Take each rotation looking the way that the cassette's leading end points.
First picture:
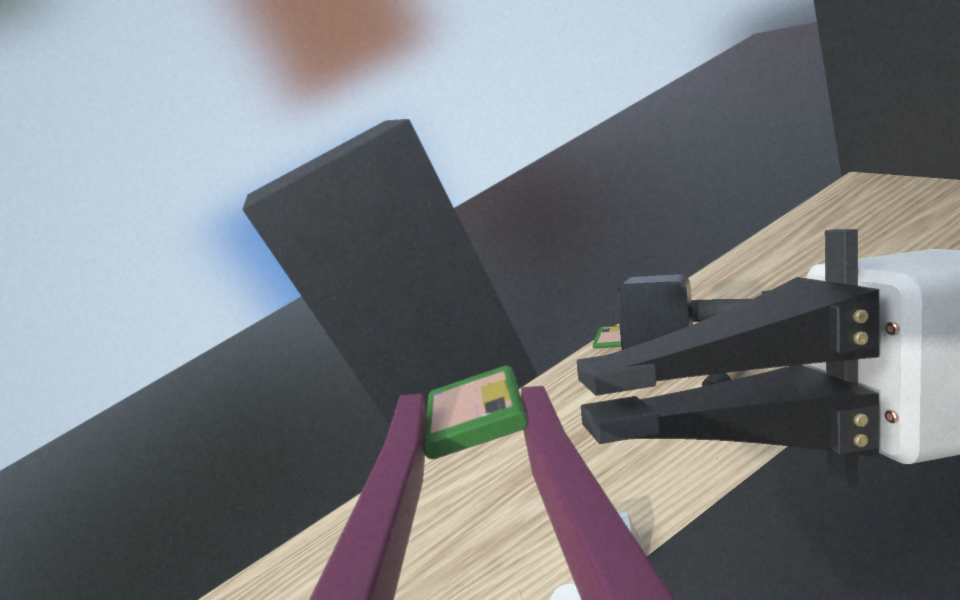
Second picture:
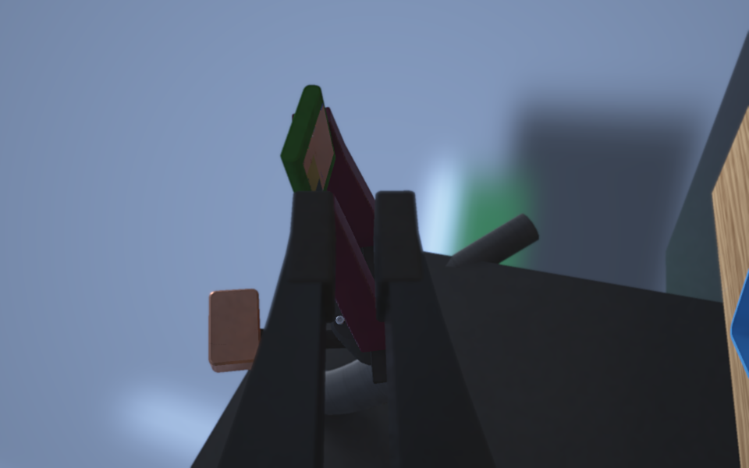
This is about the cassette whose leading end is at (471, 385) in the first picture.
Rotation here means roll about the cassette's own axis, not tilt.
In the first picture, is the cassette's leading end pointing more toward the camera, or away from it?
away
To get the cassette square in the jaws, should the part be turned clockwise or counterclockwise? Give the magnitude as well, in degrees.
clockwise, 16°
